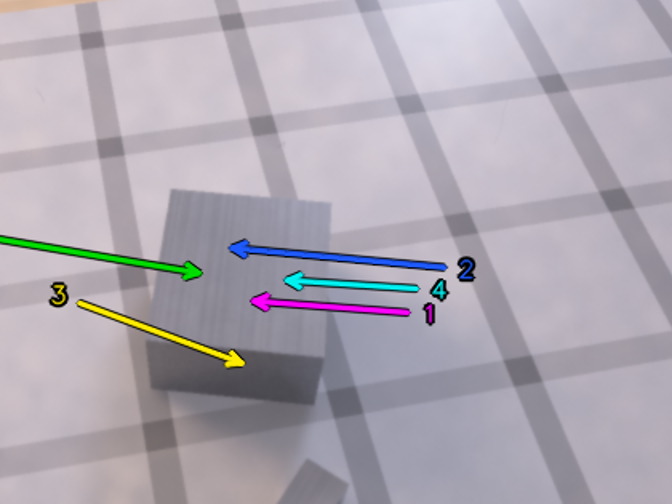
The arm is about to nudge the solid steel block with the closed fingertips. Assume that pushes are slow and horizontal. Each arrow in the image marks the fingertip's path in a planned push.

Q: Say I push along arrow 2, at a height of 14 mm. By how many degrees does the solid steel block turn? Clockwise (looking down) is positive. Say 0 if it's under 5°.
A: -38
